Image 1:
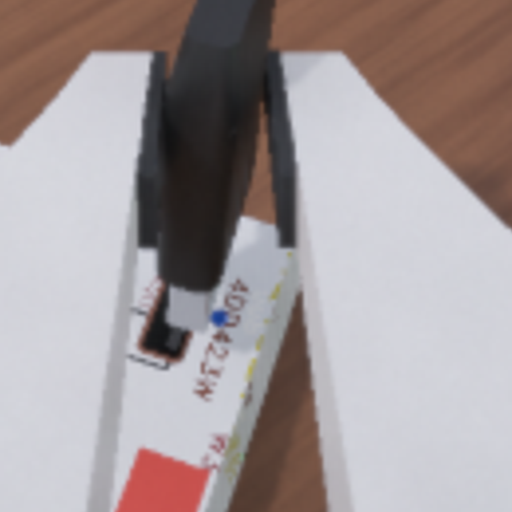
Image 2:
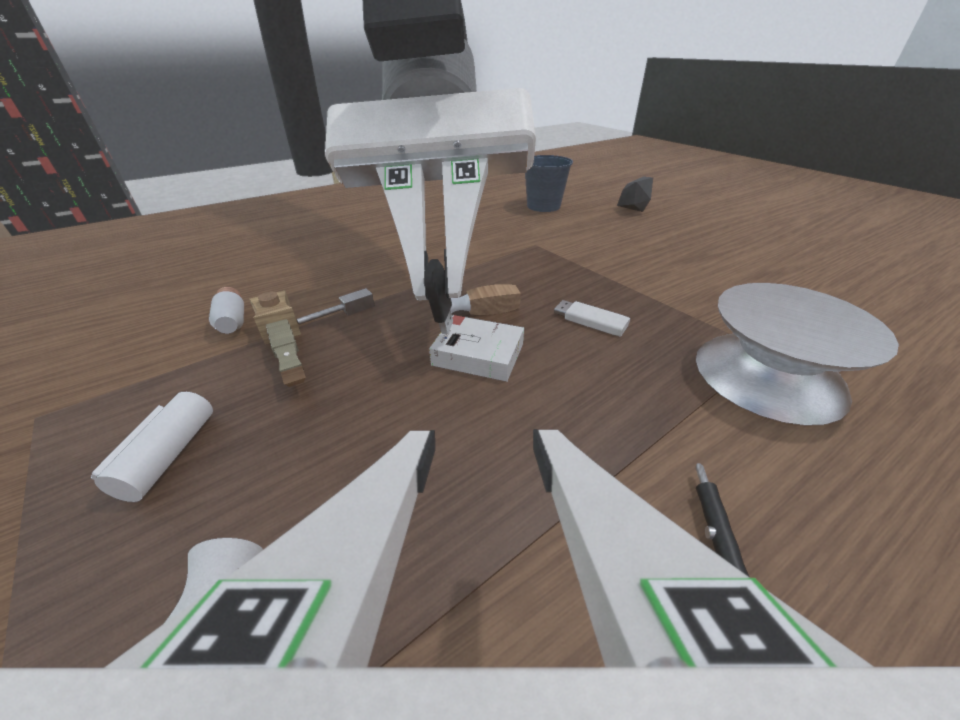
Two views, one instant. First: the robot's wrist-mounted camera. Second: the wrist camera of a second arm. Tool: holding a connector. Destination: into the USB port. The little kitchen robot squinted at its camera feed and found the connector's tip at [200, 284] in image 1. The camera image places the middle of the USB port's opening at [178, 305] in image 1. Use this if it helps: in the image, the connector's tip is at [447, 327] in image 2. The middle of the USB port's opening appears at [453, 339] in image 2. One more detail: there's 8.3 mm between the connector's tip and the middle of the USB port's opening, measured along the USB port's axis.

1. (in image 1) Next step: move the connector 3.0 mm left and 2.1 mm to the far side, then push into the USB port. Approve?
No. Swing the connector's top 8.8° left and 6.4° to the near side, pivoting on its tip. Turn it 4.9° clockwise, as seen from its top. Then make that move, and push it straight in.
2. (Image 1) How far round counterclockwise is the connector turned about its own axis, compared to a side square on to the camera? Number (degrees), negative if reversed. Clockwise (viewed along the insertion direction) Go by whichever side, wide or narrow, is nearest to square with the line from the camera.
-10.7
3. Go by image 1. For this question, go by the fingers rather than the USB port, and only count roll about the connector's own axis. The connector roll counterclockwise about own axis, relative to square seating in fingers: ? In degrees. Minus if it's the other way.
-15.2
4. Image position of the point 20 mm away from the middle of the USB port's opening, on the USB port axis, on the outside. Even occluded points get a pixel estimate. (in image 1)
[161, 222]
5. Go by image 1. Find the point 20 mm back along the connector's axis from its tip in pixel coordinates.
[211, 171]
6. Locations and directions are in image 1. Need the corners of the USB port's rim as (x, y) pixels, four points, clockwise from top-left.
[177, 253], [214, 264], [178, 360], [139, 347]
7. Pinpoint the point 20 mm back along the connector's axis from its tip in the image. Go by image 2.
[440, 302]
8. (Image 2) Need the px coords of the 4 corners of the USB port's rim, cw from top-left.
[453, 333], [460, 335], [453, 345], [446, 344]
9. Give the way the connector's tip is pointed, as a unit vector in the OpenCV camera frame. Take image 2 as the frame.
[0.13, 0.68, 0.72]
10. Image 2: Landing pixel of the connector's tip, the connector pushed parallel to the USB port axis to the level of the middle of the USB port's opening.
[448, 338]
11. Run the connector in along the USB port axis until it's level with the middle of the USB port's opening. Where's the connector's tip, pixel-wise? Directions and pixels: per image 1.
[206, 316]
